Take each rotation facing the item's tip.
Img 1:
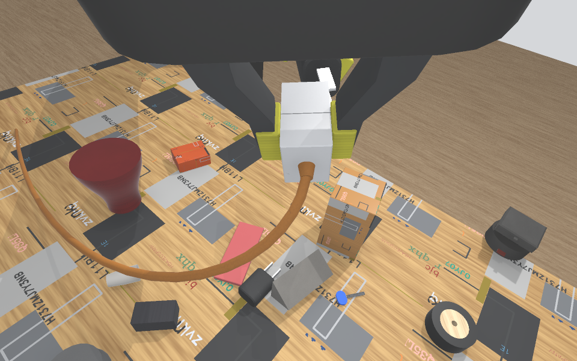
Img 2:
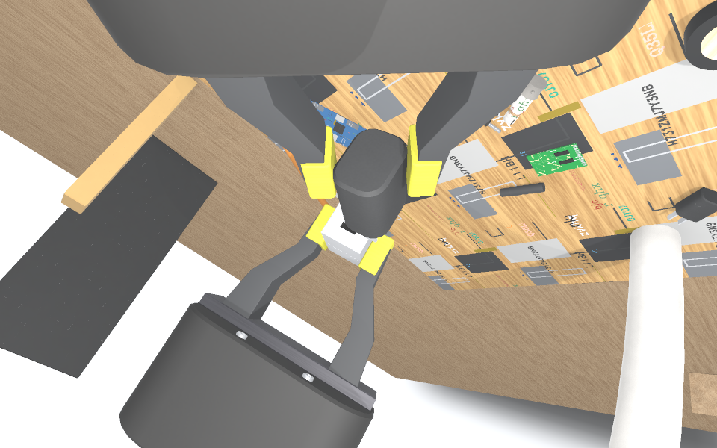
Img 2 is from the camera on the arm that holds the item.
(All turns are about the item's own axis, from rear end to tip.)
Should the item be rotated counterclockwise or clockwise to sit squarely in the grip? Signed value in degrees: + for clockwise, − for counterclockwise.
30
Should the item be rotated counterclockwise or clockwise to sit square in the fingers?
Clockwise
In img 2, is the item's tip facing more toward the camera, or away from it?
Away
